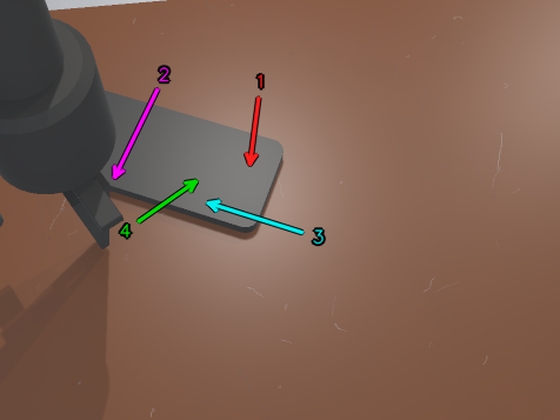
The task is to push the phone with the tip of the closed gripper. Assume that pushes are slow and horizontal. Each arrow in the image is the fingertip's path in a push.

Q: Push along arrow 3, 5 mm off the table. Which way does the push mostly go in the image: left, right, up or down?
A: left

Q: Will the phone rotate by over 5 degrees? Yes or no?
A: Yes
